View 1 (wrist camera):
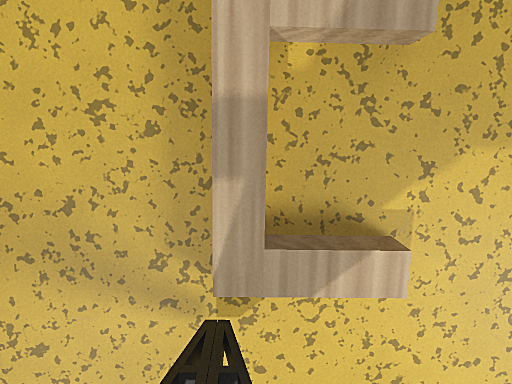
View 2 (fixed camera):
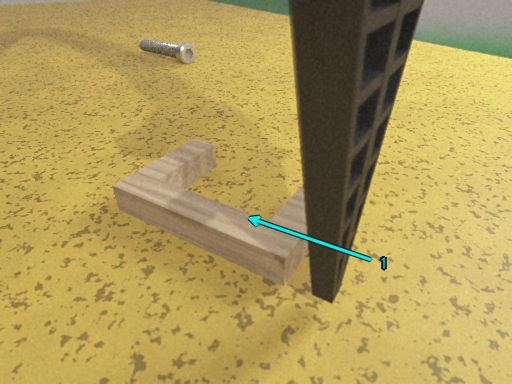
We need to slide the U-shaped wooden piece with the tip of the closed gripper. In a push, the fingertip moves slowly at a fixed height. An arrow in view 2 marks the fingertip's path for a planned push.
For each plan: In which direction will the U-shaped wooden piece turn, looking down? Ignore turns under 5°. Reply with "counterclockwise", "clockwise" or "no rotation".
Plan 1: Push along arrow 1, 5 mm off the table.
no rotation
